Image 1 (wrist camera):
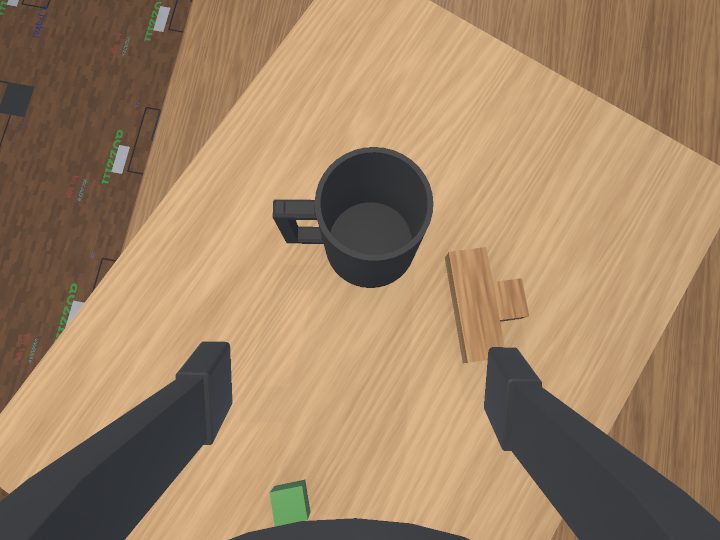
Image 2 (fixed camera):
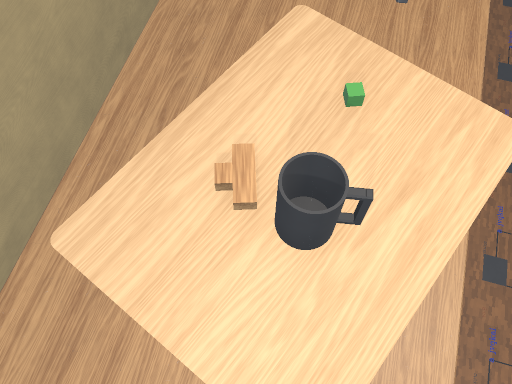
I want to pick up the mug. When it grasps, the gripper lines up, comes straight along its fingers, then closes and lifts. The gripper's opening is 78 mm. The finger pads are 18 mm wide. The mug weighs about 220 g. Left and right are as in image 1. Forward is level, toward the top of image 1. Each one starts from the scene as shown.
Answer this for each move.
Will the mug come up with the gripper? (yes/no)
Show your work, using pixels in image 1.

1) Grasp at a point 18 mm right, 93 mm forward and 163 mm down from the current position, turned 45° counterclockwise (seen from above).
Open fingertips: [342, 268] and [429, 186]
Their height above the table: 83 mm
Way in: clear.
The fingers overlap it by 25 mm from their tips.
Width at the pads: 70 mm
Once gripped, the pads press on it about 10° from head-on.
Weight: about 220 g
Center of mass: [362, 227]
The pads can hold that.
Answer: yes

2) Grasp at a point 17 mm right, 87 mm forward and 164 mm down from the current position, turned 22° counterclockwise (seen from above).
Open fingertips: [328, 257] and [442, 215]
Their height above the table: 82 mm
Way in: clear.
The fingers overlap it by 26 mm from their tips.
Width at the pads: 68 mm
Once gripped, the pads press on it about 5° from head-on.
Weight: about 220 g
Center of mass: [362, 227]
The pads can hold that.
Answer: yes
